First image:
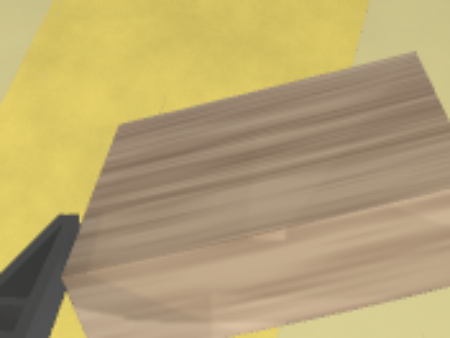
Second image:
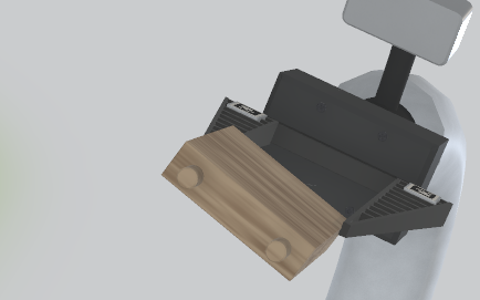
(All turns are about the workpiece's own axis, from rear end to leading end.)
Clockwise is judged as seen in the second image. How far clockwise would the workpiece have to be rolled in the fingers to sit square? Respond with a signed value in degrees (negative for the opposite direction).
-14.5
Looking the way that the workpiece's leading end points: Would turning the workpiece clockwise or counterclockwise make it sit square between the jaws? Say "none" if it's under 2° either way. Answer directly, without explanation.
clockwise
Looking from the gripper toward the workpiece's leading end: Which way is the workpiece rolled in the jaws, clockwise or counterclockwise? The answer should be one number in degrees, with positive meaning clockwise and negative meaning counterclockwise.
-14.5
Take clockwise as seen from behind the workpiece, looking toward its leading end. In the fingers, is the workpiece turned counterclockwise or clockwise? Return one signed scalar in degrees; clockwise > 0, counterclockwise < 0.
-14.5
